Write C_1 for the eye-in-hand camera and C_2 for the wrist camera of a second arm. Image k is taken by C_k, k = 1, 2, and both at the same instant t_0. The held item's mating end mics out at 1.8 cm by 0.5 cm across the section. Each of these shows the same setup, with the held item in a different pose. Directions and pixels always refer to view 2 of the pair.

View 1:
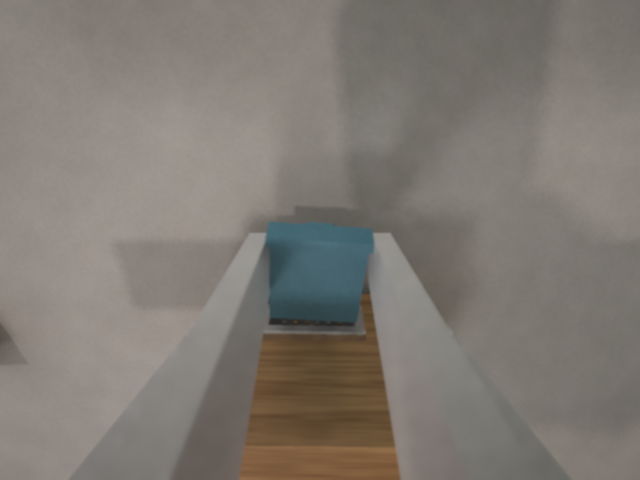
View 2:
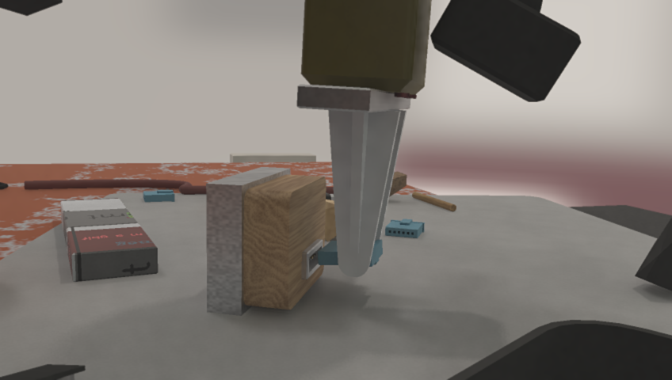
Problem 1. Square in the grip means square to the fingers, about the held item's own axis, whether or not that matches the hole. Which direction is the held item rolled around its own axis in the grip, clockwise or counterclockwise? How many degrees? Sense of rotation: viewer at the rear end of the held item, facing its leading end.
0 deg

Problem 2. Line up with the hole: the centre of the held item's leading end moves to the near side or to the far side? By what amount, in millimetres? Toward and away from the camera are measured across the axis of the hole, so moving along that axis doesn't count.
1.0 mm to the far side

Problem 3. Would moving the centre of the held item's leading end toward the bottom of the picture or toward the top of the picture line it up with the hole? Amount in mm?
2.7 mm down

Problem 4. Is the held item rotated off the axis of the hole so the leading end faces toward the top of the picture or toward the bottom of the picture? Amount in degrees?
4 deg down

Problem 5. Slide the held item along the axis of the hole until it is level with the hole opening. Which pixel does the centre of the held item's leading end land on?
(315, 251)

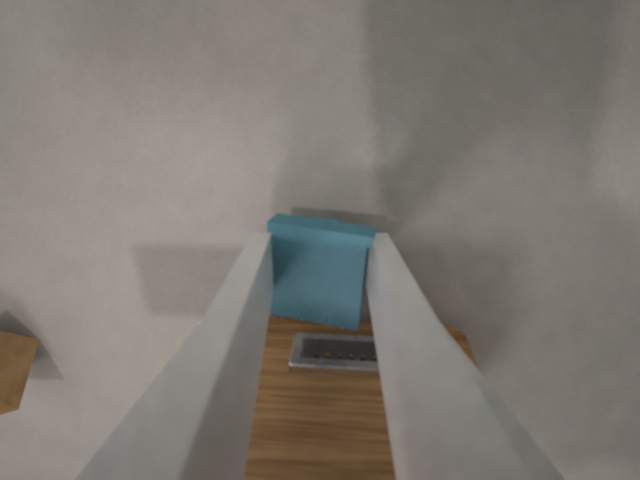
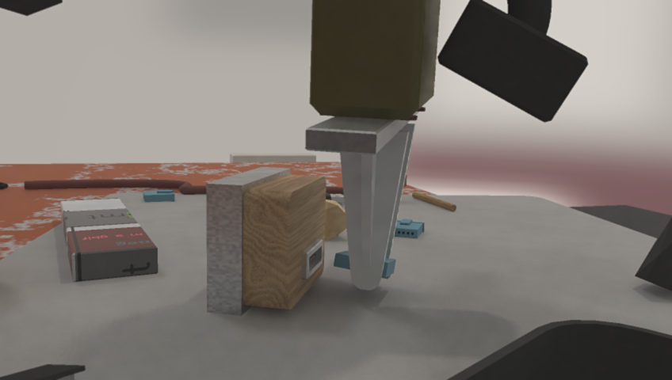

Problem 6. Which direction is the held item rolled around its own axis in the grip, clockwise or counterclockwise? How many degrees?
15 deg clockwise

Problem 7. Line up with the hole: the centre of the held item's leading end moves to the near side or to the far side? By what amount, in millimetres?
6.2 mm to the near side

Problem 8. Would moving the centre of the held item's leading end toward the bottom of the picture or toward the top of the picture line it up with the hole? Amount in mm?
1.1 mm down

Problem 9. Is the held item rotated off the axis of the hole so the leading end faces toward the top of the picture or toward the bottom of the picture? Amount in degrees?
6 deg up

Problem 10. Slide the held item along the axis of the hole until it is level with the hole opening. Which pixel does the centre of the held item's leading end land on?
(319, 256)

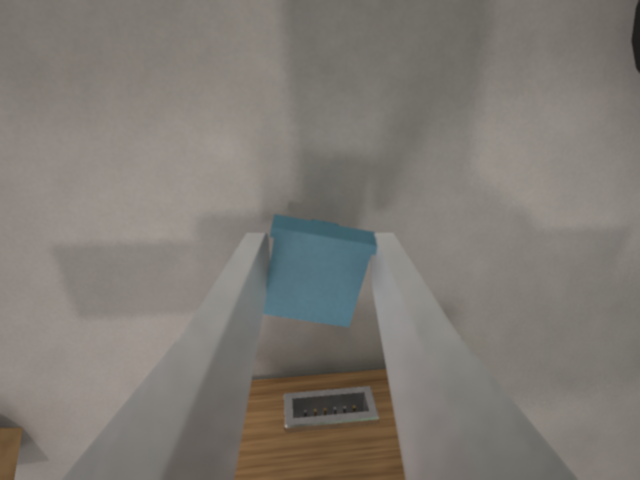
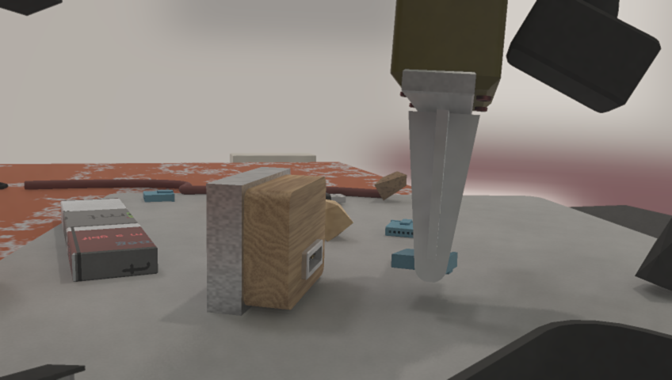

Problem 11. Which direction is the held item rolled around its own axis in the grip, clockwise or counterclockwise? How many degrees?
0 deg

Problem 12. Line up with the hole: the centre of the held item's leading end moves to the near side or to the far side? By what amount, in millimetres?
5.2 mm to the near side

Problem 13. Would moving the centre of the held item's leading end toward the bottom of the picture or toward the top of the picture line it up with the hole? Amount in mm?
3.0 mm down

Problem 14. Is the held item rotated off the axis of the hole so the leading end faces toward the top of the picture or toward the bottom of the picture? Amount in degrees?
1 deg up

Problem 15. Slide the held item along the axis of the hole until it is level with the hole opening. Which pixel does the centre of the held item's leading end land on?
(319, 251)

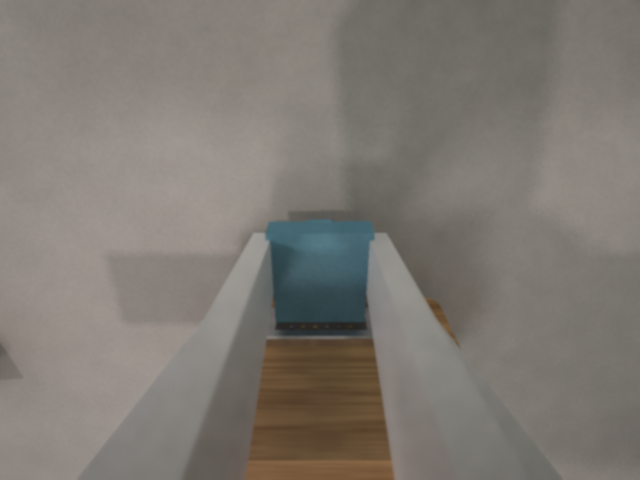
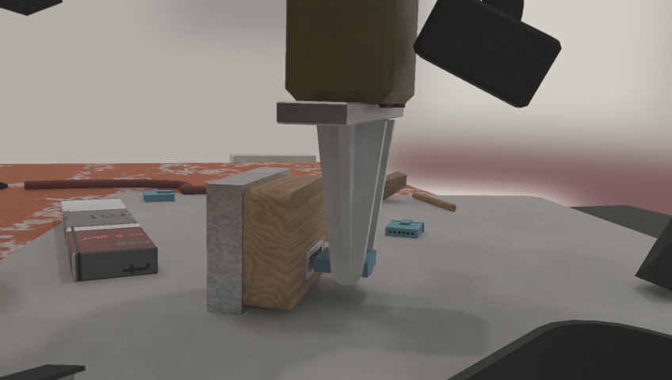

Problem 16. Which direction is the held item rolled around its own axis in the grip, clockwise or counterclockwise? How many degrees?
0 deg

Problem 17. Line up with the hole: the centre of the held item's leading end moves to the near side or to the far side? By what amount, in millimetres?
0.2 mm to the near side

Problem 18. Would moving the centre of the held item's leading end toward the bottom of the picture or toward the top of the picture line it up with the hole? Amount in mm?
0.1 mm down

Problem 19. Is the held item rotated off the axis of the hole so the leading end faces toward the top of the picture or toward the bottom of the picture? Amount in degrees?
0 deg

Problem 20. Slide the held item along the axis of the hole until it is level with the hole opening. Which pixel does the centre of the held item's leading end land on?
(315, 258)
